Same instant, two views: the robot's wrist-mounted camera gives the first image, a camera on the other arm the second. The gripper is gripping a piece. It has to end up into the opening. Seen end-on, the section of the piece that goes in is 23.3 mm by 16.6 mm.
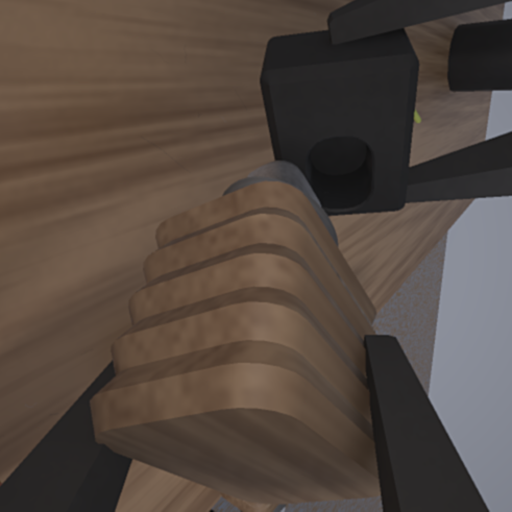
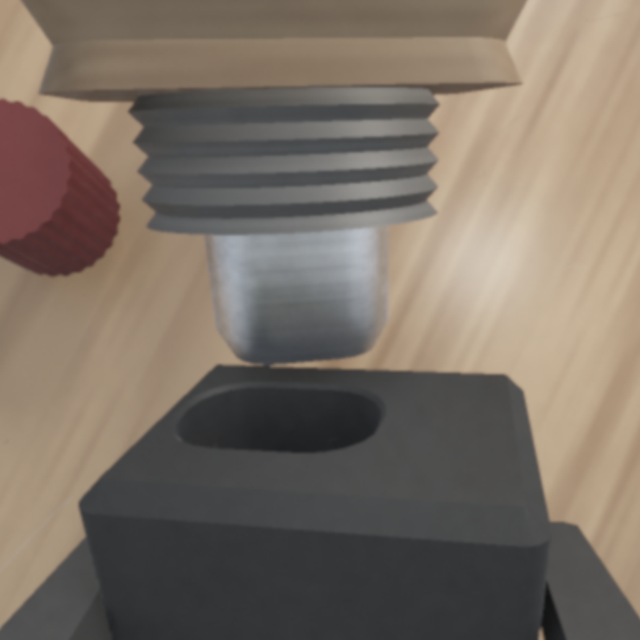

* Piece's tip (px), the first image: (284, 190)
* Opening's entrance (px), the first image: (340, 177)
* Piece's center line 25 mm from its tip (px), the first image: (279, 259)
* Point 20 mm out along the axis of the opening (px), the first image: (344, 228)
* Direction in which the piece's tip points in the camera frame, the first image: [0.03, -0.73, 0.68]
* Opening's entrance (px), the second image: (279, 412)
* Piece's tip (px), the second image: (304, 345)
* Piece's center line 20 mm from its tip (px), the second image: (294, 195)
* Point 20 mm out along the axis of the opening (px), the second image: (264, 242)
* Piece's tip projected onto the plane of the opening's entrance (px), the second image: (306, 366)
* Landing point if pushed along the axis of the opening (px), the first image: (284, 183)
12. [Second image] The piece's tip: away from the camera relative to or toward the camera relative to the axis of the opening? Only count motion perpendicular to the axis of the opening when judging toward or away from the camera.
Away
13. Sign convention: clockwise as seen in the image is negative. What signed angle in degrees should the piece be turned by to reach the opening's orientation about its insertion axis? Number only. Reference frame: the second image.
-20
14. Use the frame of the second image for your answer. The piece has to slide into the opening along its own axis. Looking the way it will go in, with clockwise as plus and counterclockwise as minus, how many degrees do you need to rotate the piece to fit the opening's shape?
+20°
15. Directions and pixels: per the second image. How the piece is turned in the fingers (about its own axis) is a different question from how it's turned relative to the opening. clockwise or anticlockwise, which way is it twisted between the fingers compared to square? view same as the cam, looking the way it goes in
anticlockwise
